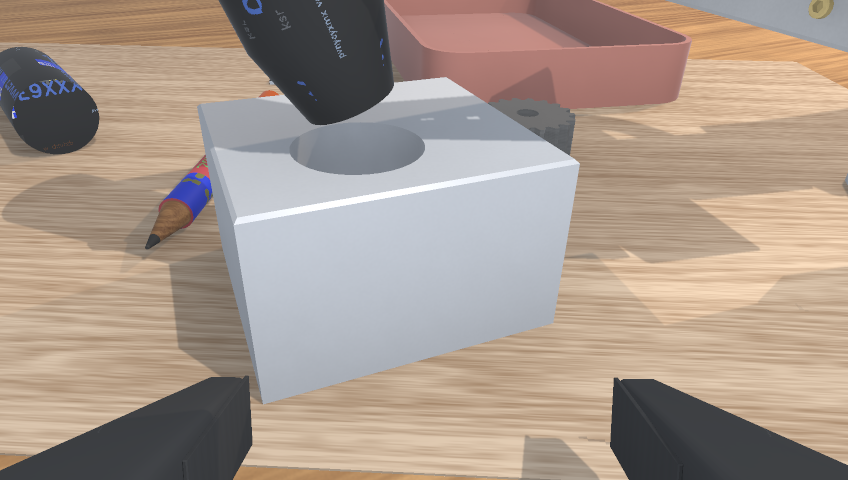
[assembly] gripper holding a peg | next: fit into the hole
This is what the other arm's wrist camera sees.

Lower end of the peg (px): [350, 100]
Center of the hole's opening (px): [357, 146]
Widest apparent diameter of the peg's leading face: 93 px
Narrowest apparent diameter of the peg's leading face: 31 px
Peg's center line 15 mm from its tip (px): [320, 33]
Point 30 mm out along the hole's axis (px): [352, 3]
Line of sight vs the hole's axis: 67°
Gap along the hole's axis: 10.2 mm
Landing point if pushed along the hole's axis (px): [352, 144]
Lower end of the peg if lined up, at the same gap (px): [356, 101]

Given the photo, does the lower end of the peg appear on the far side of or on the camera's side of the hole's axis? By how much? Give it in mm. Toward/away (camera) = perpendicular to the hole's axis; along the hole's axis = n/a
Far side, 0.7 mm

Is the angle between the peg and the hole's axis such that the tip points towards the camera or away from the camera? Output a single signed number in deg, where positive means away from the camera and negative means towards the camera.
2

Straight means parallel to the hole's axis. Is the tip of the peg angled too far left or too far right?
Too far right

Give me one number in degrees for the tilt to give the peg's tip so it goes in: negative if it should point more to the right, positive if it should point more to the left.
+22°
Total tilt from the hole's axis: 22°
